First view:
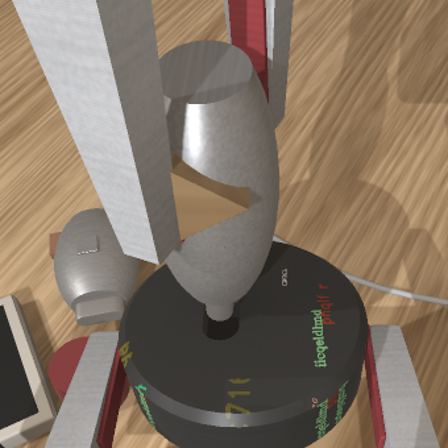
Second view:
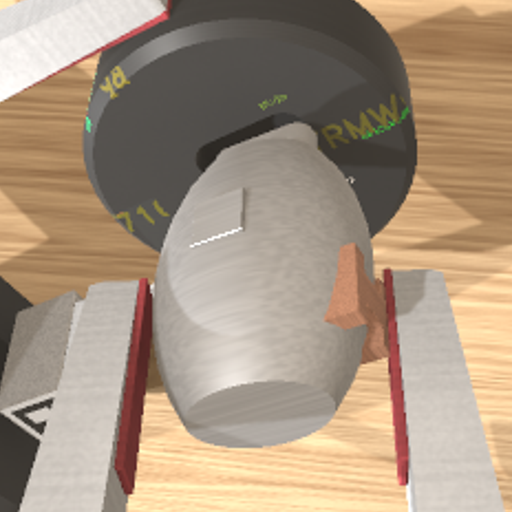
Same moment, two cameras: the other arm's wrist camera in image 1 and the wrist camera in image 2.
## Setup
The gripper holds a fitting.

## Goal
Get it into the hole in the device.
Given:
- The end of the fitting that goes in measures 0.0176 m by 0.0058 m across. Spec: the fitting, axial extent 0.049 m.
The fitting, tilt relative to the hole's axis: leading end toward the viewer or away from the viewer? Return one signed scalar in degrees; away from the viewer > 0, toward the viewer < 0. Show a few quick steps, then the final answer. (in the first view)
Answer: If it were straight, the fitting would be seen about 46° from end-on
It's seen about 44° from end-on
Its tail end leans 46 - 44 = 2° toward the viewer, so its leading end points away from the viewer
Final answer: 2
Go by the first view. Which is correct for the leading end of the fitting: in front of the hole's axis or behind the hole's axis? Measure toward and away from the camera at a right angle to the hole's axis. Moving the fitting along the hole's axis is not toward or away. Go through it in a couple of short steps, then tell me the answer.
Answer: The first view: leading end at (222, 292), hole at (221, 306)
The second view: leading end at (265, 148), hole at (251, 147)
Let g be the gap along the axis, d the offset away from the first view's camera, and s the offset to the right in the first view
s ≈ 0.4 mm
In the first view it looks 3.1 mm out along the axis: 0.7 g + 0.72 d = 3.1
In the second view it looks 0.0 mm out along the axis: 0.65 g - 0.49 d + 0.58 s = 0.0
Solving: g = 1.7 mm, d = 2.7 mm
Final answer: behind
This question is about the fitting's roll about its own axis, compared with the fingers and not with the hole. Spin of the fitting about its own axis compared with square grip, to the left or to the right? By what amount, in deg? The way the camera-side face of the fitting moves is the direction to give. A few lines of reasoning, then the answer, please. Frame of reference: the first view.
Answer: Across its leading end, its midline runs from (209, 292) to (234, 292)
Square in the fingers, that would run from (211, 288) to (232, 296)
So it's rolled about 24° to the right
Final answer: right, 24°
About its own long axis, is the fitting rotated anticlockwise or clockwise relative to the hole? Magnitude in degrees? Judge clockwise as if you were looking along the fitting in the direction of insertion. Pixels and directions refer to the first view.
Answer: clockwise, 2°
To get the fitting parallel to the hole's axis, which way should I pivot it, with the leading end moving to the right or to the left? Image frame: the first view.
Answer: right
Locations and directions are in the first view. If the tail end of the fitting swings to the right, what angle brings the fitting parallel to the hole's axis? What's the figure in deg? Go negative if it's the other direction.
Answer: -2
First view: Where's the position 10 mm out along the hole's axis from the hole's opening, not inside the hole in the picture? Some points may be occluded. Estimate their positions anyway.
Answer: (217, 273)
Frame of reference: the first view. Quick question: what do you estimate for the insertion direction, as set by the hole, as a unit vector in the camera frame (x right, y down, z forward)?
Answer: [0.04, 0.63, 0.78]
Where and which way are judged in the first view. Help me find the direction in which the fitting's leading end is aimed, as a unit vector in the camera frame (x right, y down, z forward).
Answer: [0.00, 0.61, 0.79]
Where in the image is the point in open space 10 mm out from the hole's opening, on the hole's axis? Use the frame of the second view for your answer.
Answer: (249, 189)
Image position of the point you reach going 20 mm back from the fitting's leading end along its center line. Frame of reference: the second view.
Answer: (263, 242)
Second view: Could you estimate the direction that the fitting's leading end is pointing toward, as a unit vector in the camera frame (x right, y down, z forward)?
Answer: [-0.01, -0.79, 0.61]
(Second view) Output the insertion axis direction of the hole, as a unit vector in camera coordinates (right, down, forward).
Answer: [-0.01, -0.76, 0.65]
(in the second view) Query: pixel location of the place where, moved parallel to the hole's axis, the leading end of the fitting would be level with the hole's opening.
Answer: (265, 141)
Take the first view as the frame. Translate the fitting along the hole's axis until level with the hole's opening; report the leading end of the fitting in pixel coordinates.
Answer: (222, 298)
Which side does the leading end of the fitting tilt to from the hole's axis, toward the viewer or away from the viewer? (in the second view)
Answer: toward
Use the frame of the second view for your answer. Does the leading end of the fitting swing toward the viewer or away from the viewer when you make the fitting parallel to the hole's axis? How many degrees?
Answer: away, 3°
